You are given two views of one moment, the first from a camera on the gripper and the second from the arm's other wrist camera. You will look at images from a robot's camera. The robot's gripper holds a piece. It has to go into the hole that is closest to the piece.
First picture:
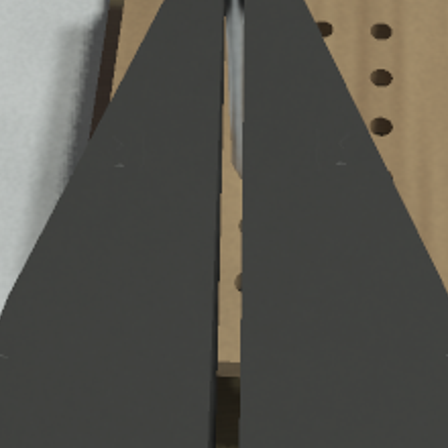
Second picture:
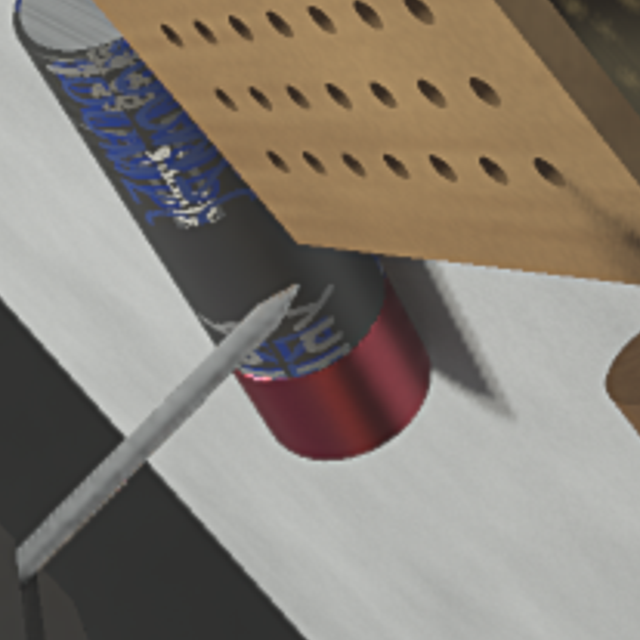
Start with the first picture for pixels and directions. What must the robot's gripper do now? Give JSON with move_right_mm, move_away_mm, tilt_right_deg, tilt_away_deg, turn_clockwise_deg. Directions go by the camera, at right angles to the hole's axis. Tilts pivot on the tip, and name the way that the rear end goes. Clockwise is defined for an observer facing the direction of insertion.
{"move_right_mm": 0.2, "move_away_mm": -0.2, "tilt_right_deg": 0, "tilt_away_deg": 0, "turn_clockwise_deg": 0}
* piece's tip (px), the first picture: (241, 178)
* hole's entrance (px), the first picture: (246, 282)
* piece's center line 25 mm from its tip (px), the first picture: (235, 14)
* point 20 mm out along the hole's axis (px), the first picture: (243, 168)
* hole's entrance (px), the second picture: (485, 92)
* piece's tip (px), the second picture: (297, 285)
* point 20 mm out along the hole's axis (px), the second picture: (276, 303)
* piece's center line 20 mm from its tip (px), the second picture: (80, 505)
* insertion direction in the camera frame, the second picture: [0.71, -0.69, 0.16]
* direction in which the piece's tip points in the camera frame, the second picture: [0.70, -0.69, 0.16]
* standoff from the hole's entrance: 18.1 mm
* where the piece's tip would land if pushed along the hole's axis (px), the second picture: (485, 94)
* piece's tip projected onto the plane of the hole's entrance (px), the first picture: (244, 280)

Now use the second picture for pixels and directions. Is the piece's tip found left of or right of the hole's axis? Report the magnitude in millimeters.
right, 0.2 mm

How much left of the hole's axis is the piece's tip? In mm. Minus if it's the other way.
-0.2
